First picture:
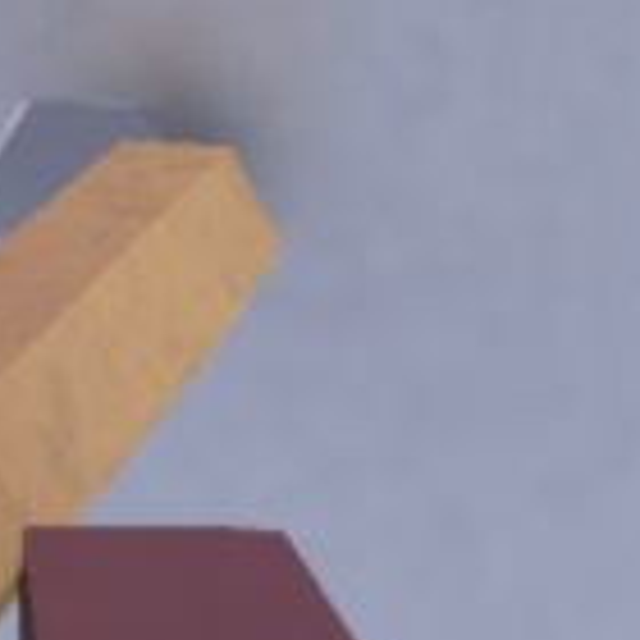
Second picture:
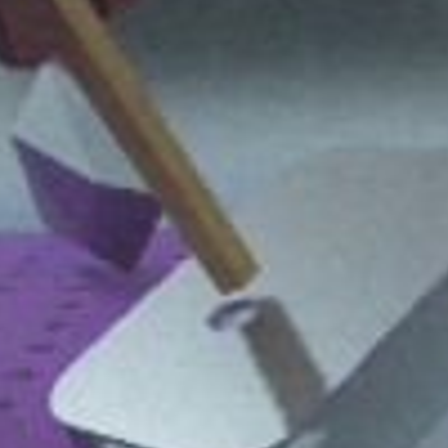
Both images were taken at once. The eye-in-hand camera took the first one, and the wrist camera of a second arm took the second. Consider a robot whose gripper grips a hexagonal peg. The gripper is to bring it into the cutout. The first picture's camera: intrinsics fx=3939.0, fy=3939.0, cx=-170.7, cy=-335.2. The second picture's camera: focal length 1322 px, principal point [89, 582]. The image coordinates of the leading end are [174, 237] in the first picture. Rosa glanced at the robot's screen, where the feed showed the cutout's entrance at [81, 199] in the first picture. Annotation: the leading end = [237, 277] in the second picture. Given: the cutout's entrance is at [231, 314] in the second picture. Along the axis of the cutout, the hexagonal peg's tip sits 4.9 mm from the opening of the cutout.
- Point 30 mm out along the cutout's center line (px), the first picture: [51, 441]
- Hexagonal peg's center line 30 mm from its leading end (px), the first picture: [26, 390]
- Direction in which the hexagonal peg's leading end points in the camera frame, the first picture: [0.25, -0.03, 0.97]
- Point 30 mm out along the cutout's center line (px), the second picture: [172, 161]
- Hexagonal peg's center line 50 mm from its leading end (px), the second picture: [75, 33]
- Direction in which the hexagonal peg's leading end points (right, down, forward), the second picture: [0.55, 0.60, 0.58]
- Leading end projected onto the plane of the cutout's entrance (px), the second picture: [246, 300]
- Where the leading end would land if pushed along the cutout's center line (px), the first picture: [175, 203]
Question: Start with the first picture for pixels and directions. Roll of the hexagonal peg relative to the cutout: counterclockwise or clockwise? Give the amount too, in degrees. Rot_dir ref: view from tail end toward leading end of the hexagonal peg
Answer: Counterclockwise, 1°
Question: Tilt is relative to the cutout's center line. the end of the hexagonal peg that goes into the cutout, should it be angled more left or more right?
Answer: left
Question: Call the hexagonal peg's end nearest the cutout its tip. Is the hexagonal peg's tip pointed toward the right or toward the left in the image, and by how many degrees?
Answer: Toward the right, 10°
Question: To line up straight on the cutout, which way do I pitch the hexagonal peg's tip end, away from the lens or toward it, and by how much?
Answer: Toward the lens, 6°
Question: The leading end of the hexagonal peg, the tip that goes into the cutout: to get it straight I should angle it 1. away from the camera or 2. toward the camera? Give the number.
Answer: 2
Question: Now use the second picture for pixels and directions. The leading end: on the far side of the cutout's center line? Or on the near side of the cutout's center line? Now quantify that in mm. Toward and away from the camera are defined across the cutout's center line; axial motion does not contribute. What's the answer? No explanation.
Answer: Far side, 2.5 mm
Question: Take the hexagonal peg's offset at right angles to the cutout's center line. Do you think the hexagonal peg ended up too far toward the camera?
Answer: No
